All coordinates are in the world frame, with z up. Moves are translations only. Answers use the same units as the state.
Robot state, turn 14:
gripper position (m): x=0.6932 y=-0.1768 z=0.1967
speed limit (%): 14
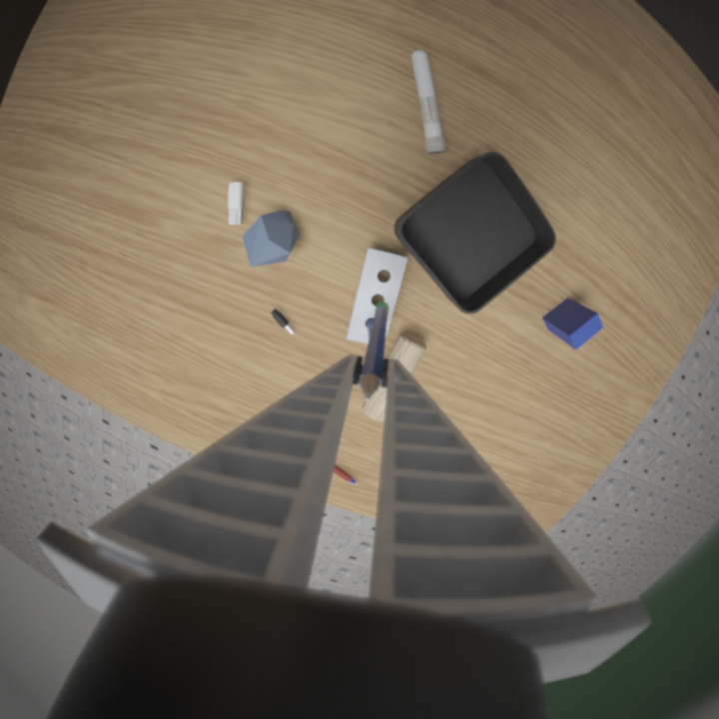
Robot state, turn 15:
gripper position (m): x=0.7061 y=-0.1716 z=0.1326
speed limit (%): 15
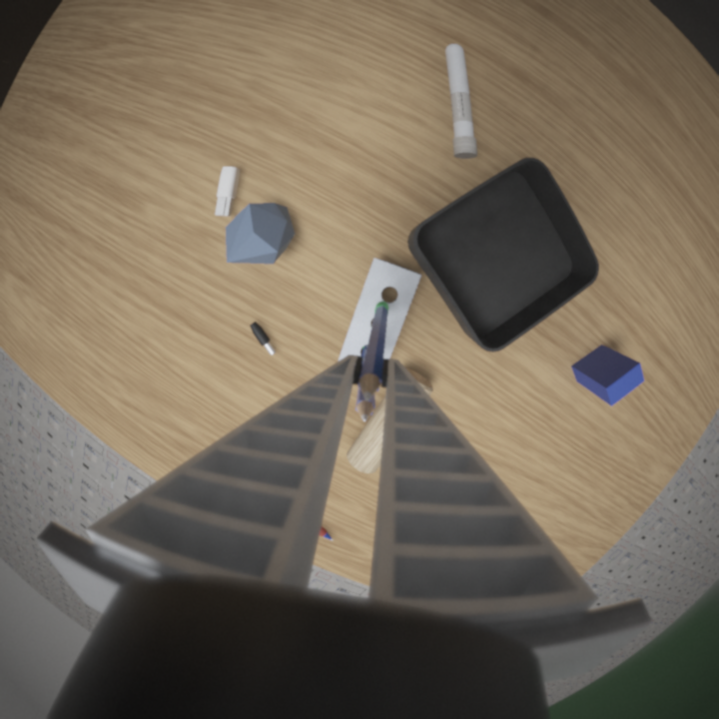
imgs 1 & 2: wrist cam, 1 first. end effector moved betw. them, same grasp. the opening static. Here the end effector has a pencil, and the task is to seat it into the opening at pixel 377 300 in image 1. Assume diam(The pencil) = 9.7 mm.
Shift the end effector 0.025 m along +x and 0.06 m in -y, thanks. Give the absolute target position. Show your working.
Now at x=0.7061 y=-0.1716 z=0.1326
Move by x=0.0250 y=-0.0600 z=0.0000
x: 0.7061 + 0.0250 = 0.7311
y: -0.1716 - 0.0600 = -0.2316
z: 0.1326 + 0.0000 = 0.1326
=> x=0.7311 y=-0.2316 z=0.1326
